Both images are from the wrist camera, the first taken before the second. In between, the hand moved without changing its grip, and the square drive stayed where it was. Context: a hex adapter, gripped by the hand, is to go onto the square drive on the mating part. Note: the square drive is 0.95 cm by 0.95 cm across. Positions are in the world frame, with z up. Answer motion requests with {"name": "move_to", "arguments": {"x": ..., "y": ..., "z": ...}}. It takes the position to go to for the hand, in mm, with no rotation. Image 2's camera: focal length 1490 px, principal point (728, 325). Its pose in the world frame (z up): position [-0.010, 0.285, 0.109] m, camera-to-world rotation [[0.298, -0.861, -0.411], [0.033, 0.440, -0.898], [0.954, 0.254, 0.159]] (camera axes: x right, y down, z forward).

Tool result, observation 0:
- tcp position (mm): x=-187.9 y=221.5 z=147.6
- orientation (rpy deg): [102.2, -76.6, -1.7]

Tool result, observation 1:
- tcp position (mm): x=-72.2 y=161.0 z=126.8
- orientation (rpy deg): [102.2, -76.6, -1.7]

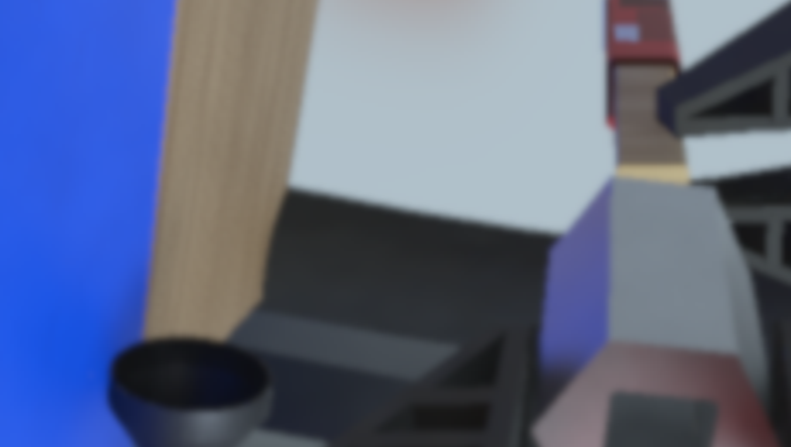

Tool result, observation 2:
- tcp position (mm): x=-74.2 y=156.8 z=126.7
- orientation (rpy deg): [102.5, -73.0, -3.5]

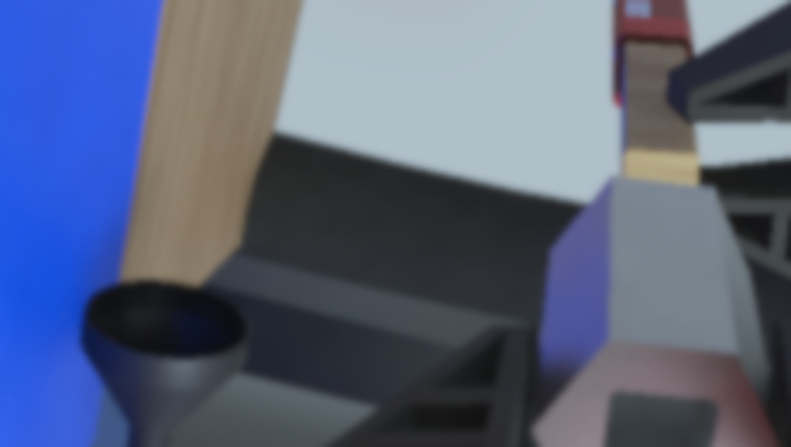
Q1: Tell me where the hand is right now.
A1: x=-74.2 y=156.8 z=126.7
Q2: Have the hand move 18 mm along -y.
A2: {"name": "move_to", "arguments": {"x": -74.2, "y": 138.8, "z": 126.7}}
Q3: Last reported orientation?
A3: [102.5, -73.0, -3.5]
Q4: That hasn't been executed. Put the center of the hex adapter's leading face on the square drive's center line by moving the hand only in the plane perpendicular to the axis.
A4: {"name": "move_to", "arguments": {"x": -74.0, "y": 156.7, "z": 128.3}}
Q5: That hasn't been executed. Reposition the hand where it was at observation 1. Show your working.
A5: Now at x=-74.2 y=156.8 z=126.7
Move by x=2.0 y=4.2 z=0.1
x: -74.2 + 2.0 = -72.2
y: 156.8 + 4.2 = 161.0
z: 126.7 + 0.1 = 126.8
=> {"name": "move_to", "arguments": {"x": -72.2, "y": 161.0, "z": 126.8}}
